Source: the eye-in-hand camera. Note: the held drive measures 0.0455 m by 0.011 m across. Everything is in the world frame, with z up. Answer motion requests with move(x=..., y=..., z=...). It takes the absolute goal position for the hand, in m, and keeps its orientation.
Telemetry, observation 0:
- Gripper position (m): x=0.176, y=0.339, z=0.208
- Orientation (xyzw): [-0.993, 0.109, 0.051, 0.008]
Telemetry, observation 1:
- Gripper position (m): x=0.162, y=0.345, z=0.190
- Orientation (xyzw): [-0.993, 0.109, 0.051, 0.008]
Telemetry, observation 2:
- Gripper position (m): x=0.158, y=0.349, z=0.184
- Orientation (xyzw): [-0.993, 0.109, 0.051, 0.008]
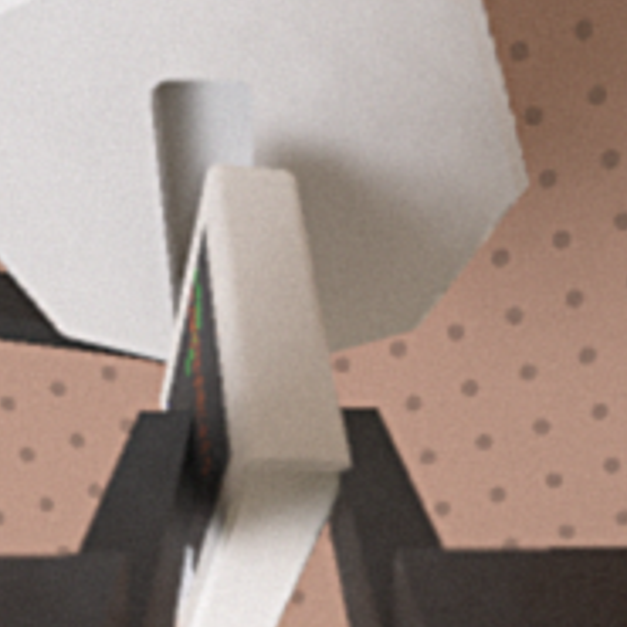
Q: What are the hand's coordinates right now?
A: x=0.158, y=0.349, z=0.184

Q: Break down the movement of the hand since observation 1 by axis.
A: x=-0.004, y=0.004, z=-0.006
